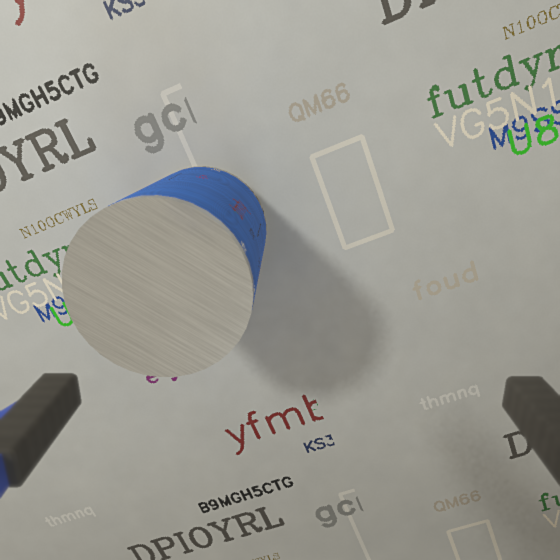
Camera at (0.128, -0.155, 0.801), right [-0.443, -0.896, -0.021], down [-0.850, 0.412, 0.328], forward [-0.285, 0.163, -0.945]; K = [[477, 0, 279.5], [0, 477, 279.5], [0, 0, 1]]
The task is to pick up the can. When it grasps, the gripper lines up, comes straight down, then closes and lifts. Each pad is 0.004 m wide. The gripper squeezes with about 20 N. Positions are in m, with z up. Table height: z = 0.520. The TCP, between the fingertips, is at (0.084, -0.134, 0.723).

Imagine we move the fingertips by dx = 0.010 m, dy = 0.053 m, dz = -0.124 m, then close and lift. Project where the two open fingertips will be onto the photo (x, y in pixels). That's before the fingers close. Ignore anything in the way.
(85, 266) and (262, 266)

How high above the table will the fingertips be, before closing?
0.078 m

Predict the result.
It's held firmly, and lifts cleanly.

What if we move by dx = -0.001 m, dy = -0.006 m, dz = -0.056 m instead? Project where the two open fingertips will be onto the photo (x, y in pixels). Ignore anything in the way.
(176, 283) and (444, 284)
